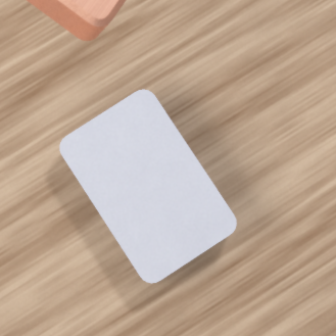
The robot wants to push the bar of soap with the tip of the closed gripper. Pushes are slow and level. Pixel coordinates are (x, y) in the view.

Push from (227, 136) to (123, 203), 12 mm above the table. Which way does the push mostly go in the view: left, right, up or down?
left

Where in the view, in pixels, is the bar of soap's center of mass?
(147, 187)

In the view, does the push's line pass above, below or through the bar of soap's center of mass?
Through it

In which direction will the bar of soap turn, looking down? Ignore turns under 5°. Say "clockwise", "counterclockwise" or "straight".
straight
